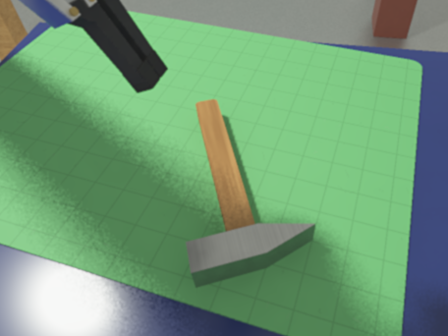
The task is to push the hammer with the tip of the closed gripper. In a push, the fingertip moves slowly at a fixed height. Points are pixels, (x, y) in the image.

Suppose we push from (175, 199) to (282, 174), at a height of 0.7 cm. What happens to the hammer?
It slides, and turns clockwise by about 50° (seen from above).
